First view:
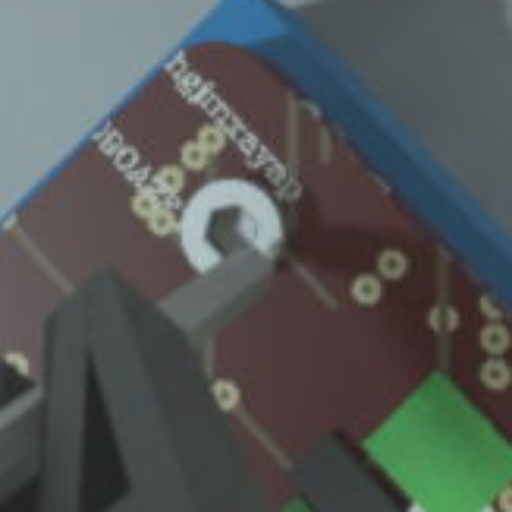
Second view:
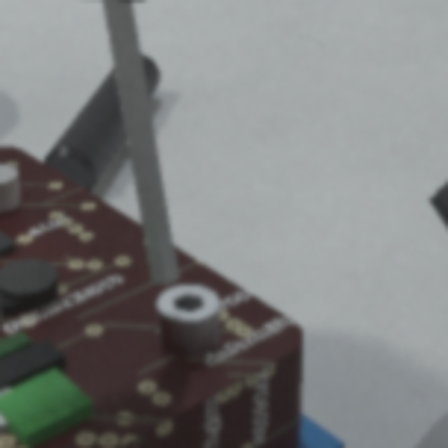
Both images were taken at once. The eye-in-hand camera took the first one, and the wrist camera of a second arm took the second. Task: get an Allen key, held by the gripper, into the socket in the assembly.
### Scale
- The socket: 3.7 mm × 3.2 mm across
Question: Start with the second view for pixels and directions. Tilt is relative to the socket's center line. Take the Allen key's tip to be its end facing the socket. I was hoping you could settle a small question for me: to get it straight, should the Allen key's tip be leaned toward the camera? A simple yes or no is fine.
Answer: No
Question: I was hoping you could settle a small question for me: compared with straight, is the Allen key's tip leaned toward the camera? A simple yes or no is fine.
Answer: Yes
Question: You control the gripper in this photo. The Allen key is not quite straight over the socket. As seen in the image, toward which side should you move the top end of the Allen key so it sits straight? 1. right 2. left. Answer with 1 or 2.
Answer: 1
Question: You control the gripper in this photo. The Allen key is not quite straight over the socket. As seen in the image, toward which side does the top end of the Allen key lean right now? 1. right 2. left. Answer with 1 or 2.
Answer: 2
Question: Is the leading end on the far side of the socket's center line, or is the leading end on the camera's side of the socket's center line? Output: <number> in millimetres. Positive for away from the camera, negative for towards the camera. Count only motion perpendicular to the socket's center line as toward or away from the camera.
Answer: -1.6
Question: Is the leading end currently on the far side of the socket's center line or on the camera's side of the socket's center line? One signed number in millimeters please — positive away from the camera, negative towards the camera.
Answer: -1.6
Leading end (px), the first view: (251, 270)
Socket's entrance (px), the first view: (230, 231)
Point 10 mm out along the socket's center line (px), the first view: (212, 238)
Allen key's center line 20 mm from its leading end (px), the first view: (157, 340)
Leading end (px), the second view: (165, 279)
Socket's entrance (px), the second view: (188, 302)
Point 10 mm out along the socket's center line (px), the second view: (186, 226)
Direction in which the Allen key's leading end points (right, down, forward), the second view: [0.17, 0.95, 0.27]
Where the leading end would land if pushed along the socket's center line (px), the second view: (166, 311)
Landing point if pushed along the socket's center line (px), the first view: (258, 267)
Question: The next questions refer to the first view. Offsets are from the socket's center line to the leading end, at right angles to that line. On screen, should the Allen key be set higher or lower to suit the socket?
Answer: higher
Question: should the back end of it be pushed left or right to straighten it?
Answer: right
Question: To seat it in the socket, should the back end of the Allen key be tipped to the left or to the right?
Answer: right
